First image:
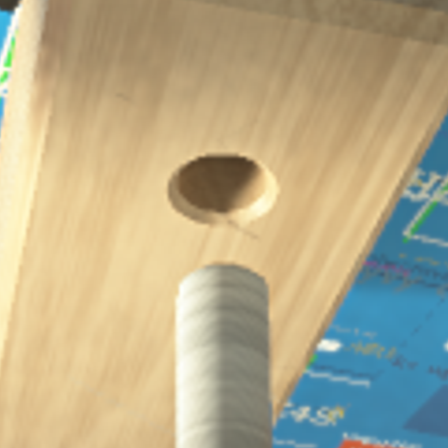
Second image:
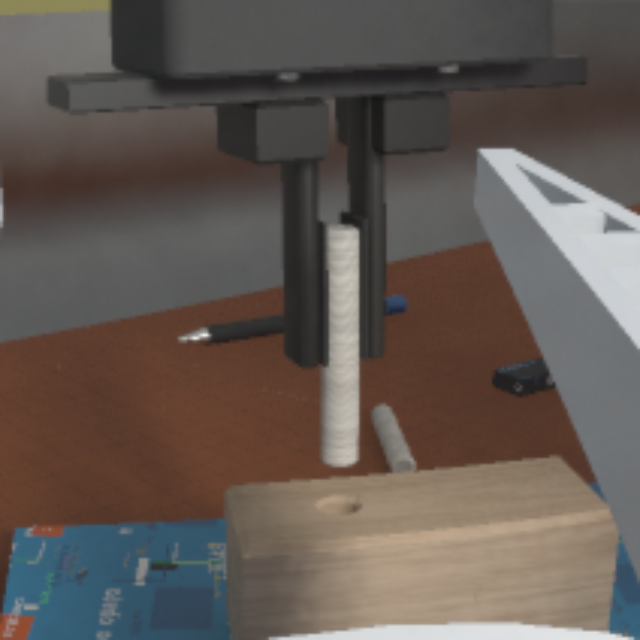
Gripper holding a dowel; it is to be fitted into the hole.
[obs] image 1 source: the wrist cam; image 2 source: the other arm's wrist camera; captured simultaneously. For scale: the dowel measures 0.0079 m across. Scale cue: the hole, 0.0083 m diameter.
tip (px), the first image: (223, 283)
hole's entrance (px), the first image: (222, 191)
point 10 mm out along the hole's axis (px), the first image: (222, 282)
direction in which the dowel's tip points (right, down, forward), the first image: [0.00, -0.90, 0.43]
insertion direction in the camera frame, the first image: [0.00, -0.90, 0.43]
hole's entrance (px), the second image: (339, 505)
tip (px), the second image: (339, 462)
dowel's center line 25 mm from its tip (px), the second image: (340, 351)
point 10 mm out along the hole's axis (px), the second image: (339, 463)
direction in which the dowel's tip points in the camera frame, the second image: [0.04, 0.99, 0.11]
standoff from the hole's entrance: 10.1 mm
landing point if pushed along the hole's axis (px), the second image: (338, 505)
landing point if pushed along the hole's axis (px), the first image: (223, 191)
